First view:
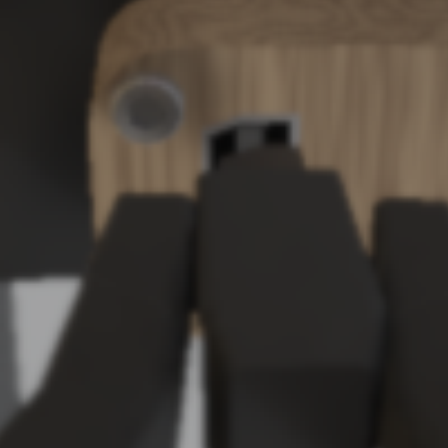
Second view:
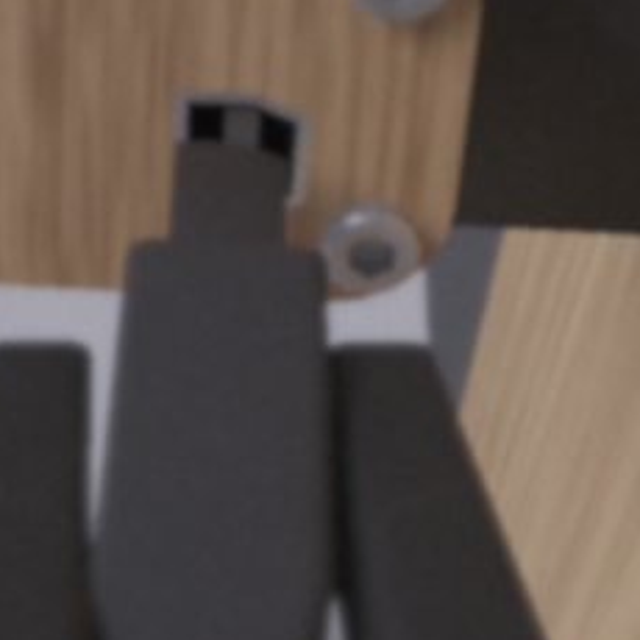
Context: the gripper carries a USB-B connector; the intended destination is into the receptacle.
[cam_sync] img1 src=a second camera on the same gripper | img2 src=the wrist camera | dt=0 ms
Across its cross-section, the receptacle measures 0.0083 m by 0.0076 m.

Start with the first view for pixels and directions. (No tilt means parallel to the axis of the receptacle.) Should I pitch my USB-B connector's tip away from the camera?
No.
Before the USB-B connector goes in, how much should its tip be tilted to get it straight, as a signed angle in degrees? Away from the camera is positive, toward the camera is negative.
-8°
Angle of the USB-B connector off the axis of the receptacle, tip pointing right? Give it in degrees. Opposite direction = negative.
-1
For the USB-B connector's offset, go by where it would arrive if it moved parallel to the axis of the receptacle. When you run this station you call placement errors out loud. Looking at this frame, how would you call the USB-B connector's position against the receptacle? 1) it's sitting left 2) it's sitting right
2
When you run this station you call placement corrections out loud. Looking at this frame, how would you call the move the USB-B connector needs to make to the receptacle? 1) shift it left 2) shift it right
1
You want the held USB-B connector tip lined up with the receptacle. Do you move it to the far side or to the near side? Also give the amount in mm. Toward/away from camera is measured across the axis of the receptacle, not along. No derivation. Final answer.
0 mm
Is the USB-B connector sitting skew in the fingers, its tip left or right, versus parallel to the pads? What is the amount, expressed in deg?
Left, 5°
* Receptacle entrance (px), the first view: (249, 161)
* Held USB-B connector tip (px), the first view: (259, 187)
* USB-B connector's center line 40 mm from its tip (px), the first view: (297, 413)
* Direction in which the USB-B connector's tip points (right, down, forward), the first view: [-0.06, -0.45, 0.89]
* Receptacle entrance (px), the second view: (240, 156)
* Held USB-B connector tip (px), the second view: (229, 188)
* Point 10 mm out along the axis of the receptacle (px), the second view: (237, 236)
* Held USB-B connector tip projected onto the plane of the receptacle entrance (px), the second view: (230, 153)
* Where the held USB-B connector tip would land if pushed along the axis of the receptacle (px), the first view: (256, 163)
